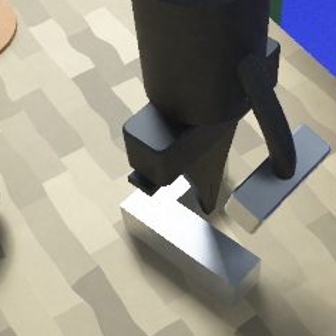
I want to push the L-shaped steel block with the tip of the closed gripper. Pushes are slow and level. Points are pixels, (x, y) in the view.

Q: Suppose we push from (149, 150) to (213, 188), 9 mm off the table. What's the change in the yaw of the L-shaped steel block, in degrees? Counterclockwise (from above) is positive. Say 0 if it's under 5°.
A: -21
